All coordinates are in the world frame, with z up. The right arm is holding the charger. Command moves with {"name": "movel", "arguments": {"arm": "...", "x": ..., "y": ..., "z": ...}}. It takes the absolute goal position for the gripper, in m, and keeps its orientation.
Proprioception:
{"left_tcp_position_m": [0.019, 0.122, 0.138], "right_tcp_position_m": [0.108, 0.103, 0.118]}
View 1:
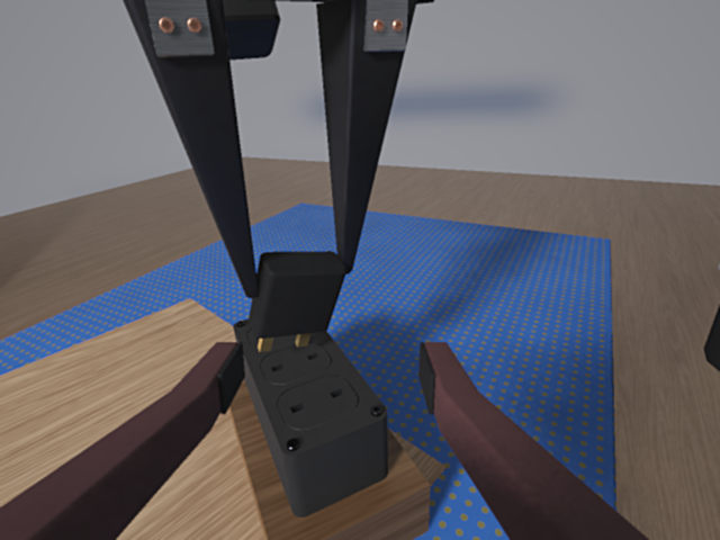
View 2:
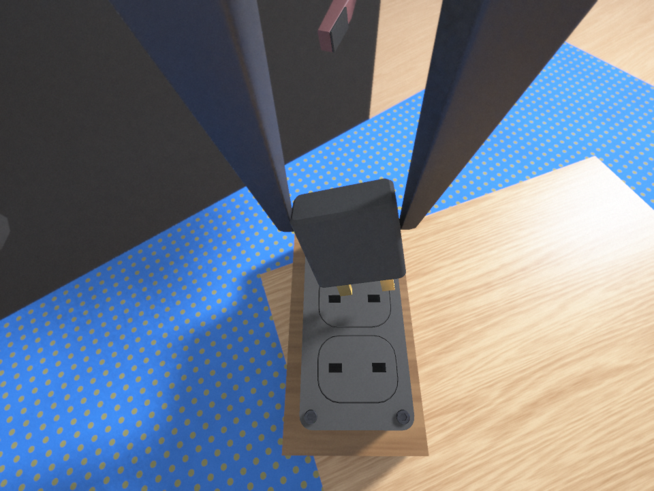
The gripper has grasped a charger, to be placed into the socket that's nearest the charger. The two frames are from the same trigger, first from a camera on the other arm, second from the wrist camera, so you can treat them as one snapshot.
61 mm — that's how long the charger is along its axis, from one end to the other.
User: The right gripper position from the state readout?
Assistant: [0.108, 0.103, 0.118]
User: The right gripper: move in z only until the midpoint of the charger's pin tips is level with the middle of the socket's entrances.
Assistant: {"name": "movel", "arguments": {"arm": "right", "x": 0.108, "y": 0.103, "z": 0.105}}
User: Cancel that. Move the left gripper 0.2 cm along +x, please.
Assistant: {"name": "movel", "arguments": {"arm": "left", "x": 0.021, "y": 0.122, "z": 0.138}}
